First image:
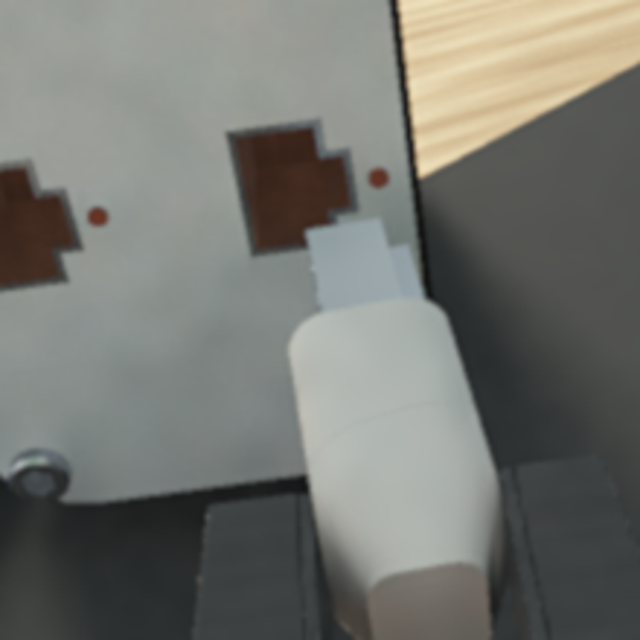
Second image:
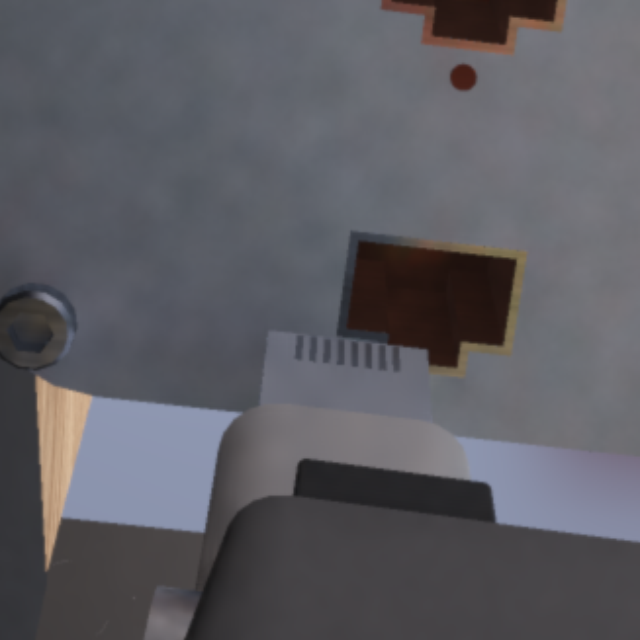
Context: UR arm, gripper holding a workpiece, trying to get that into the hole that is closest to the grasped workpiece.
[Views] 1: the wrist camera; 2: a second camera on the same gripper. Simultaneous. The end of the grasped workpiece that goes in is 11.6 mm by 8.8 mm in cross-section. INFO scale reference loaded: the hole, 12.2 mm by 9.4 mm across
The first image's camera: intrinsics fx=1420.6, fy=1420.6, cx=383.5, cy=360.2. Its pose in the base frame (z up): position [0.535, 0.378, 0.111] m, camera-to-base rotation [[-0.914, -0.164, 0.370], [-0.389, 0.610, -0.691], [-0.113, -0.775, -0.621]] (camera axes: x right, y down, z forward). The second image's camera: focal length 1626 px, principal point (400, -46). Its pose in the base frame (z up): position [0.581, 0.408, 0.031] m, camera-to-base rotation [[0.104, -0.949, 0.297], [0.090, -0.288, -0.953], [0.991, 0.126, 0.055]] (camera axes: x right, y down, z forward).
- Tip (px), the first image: (350, 276)
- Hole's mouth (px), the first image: (284, 189)
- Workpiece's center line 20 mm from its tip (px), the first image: (383, 416)
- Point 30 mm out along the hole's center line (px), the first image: (293, 399)
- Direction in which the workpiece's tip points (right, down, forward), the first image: [-0.15, -0.61, 0.78]
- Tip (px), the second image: (342, 378)
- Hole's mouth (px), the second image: (431, 293)
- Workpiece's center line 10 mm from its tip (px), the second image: (339, 453)
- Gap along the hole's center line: 6 mm
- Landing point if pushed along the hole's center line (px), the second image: (342, 344)
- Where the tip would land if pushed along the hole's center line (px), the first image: (346, 239)

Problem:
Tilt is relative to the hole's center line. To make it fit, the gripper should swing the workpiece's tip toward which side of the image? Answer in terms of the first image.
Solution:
Right

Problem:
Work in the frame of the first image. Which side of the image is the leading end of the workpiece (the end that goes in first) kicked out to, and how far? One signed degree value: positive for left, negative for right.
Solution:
4°

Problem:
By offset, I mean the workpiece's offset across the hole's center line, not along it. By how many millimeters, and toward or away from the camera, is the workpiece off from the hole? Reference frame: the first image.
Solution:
6 mm away from the camera.

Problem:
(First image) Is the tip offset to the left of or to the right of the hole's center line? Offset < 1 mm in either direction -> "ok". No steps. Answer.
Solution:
Right

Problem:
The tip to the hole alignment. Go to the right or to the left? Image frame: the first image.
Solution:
Left

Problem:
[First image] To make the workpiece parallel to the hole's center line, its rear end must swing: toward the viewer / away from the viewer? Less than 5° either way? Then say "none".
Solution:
none

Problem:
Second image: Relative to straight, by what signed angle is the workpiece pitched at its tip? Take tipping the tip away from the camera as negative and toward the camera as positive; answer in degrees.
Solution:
+4°
